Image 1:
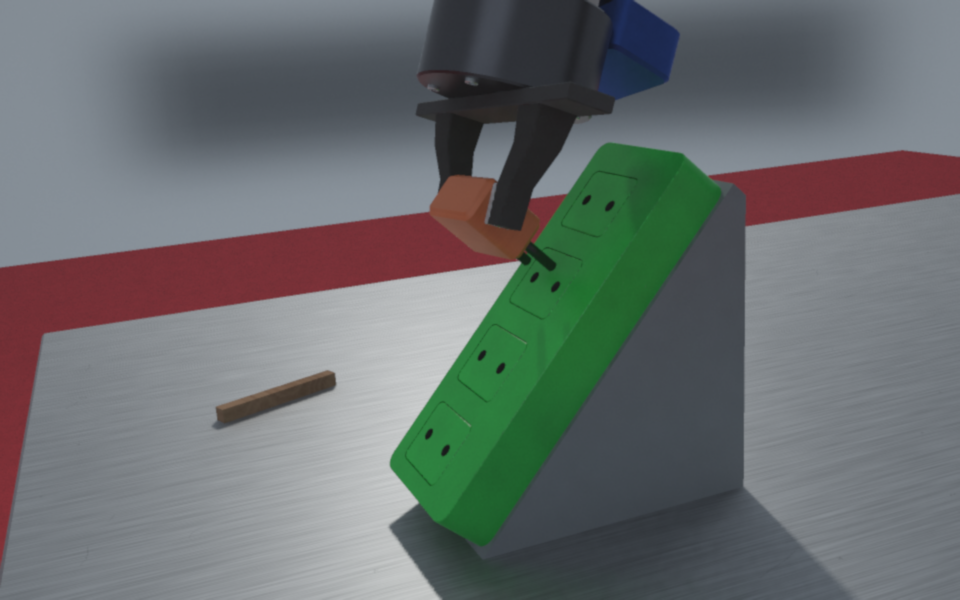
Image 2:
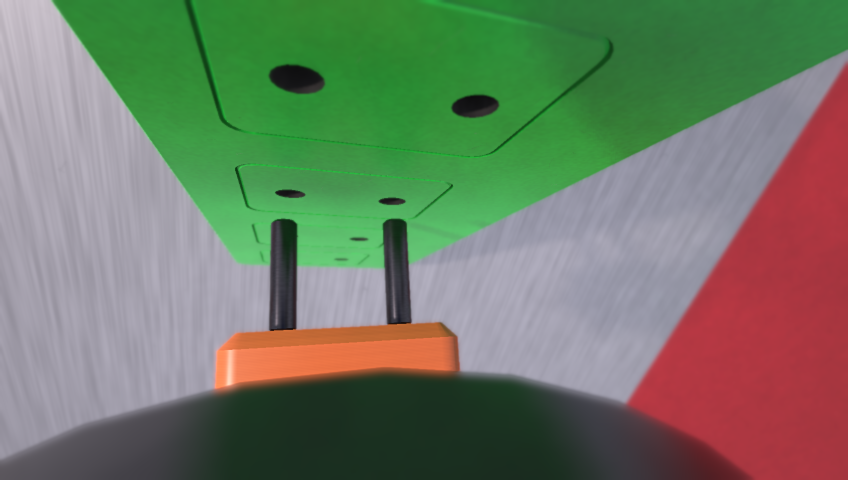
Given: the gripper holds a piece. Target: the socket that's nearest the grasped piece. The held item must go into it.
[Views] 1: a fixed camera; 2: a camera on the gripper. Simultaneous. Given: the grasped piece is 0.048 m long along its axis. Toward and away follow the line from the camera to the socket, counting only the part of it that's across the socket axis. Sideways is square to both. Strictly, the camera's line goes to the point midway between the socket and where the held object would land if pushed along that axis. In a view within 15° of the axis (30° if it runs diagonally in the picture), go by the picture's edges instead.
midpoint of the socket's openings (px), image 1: (544, 282)
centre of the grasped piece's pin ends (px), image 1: (540, 264)
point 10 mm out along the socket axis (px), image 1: (527, 269)
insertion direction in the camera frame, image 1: [0.73, 0.52, 0.45]
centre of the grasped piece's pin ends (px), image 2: (340, 221)
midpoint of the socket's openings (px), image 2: (343, 197)
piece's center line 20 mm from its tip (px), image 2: (342, 337)
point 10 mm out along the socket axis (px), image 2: (341, 250)
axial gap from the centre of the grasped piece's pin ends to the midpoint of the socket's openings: 5.7 mm
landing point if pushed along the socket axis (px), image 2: (341, 190)
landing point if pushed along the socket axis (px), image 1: (550, 272)

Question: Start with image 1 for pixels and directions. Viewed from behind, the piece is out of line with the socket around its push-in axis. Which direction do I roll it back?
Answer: Clockwise

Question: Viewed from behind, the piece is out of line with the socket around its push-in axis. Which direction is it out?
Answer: Counterclockwise

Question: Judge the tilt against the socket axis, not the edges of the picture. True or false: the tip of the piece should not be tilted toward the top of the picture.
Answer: False

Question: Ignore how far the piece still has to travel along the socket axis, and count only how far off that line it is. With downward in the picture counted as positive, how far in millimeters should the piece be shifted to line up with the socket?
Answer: +4.5 mm

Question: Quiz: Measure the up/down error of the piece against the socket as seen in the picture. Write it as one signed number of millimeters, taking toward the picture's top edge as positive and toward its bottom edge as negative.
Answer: +4.5 mm

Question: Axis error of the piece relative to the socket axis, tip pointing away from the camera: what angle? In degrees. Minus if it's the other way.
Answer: 2

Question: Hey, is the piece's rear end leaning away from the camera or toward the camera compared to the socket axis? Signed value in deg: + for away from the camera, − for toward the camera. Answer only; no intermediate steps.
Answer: -2

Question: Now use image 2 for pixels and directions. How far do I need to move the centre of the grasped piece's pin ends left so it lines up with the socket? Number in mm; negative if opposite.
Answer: -0.3
